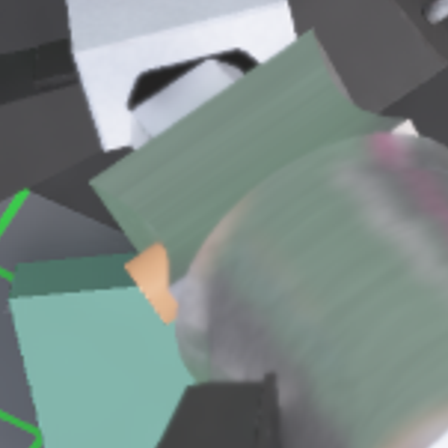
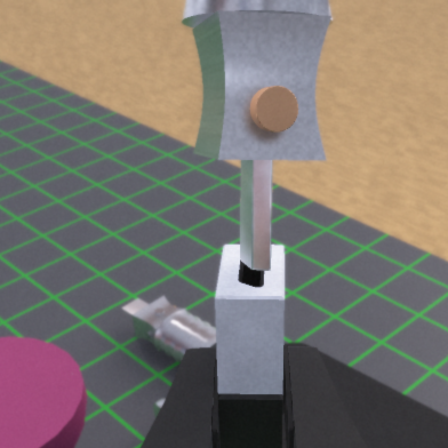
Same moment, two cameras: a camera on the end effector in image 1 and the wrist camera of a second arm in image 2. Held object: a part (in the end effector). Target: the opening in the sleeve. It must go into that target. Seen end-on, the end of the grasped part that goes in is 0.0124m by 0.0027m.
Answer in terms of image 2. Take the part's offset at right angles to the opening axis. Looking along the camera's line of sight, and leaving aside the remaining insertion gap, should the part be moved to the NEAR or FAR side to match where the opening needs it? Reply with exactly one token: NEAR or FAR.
FAR

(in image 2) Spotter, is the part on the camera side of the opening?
Yes

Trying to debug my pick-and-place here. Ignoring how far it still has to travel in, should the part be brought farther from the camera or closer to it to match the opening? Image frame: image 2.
Farther

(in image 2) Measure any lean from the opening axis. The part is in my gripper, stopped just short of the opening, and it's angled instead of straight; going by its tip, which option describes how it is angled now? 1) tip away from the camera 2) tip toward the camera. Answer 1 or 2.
2

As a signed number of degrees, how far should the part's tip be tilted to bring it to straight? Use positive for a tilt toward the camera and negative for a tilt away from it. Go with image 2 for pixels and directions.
-15°

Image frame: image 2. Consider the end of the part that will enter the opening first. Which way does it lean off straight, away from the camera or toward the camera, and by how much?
Toward the camera, 15°
